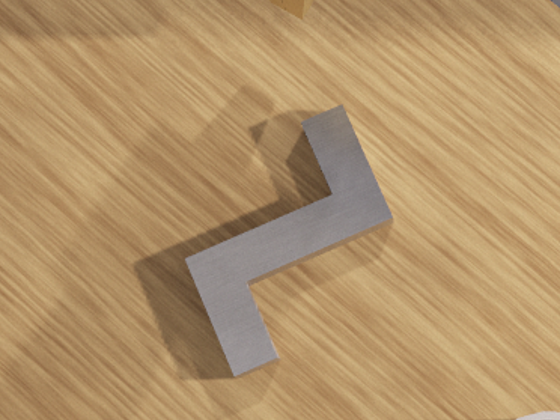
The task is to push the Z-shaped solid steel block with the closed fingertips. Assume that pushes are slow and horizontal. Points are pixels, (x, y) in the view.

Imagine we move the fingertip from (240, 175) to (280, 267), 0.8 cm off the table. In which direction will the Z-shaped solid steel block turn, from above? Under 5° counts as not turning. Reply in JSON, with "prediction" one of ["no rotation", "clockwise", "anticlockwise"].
{"prediction": "anticlockwise"}
